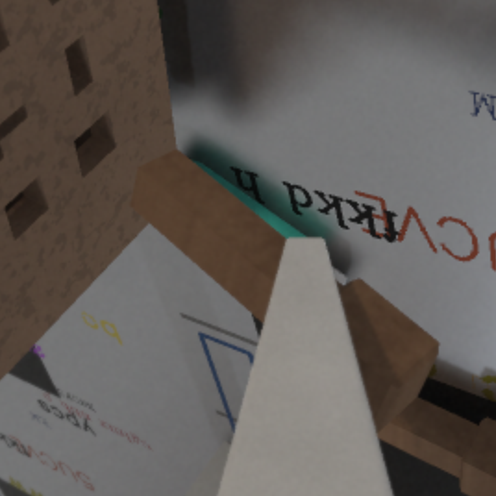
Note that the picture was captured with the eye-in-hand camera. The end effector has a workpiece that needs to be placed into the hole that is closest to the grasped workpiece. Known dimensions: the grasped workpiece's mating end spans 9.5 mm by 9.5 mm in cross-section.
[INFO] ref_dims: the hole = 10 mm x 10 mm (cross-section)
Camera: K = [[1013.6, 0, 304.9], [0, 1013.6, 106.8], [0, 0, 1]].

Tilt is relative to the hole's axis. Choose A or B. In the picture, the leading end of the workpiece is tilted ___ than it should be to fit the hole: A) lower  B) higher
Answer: B
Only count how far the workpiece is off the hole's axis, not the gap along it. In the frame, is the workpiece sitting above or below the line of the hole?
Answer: Below
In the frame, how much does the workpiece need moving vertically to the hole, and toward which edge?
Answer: 1 mm, toward the top edge
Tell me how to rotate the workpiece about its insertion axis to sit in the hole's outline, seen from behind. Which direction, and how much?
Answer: Counterclockwise, 14 degrees
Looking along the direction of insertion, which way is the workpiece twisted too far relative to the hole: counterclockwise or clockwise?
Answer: clockwise
